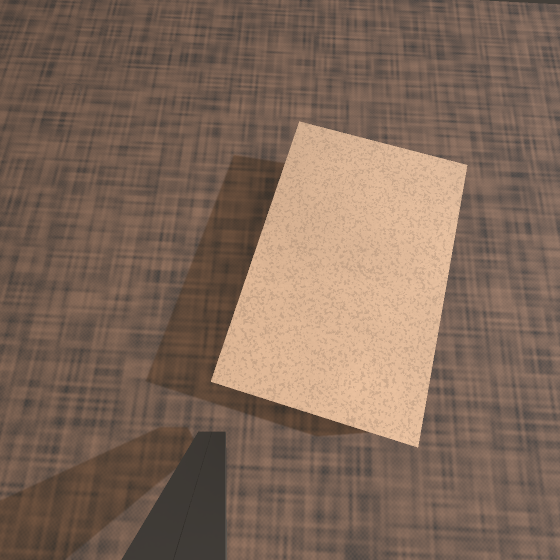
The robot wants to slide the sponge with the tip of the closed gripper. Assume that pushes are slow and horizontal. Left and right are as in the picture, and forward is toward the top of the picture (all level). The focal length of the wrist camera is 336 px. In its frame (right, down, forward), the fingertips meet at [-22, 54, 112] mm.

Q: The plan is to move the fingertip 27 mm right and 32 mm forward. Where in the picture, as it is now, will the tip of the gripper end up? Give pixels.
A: [293, 343]

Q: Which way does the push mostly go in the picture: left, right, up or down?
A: up

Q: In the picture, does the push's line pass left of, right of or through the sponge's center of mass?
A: Through it

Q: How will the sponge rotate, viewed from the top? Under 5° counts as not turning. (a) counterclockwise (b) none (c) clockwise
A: b
